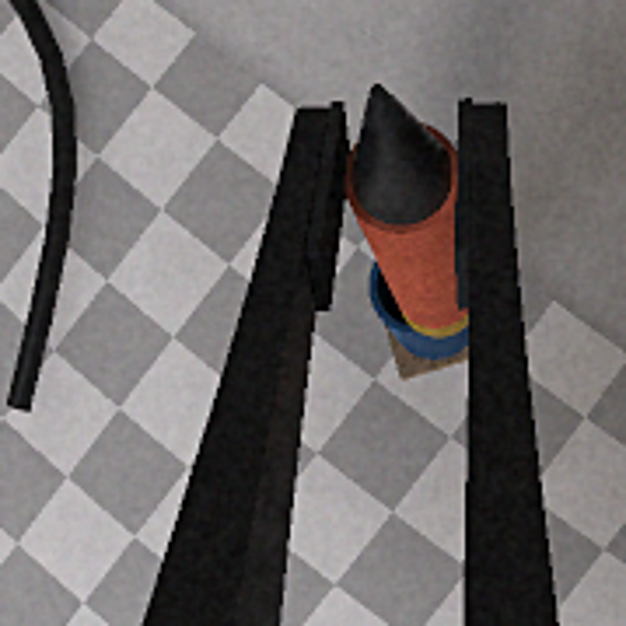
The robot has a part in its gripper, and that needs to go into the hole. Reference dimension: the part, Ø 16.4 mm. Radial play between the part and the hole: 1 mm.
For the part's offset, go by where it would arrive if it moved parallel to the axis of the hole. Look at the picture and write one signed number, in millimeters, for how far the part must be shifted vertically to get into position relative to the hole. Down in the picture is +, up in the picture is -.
-3.6 mm

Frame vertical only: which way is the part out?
Toward the bottom

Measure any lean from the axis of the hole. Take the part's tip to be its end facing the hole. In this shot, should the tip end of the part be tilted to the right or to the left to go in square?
It should be tilted to the right.

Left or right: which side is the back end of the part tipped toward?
Right
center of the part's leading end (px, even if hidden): (439, 299)
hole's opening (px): (419, 284)
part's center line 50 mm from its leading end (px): (421, 239)
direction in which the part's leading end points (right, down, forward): [0.05, 0.34, 0.94]

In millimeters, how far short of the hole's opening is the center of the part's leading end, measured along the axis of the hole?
Unclear from nearly end-on: probably 0 to 11 mm. A look from the side would settle it.
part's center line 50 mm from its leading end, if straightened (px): (412, 240)
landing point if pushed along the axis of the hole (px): (439, 300)
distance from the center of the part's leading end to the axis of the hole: 5.6 mm
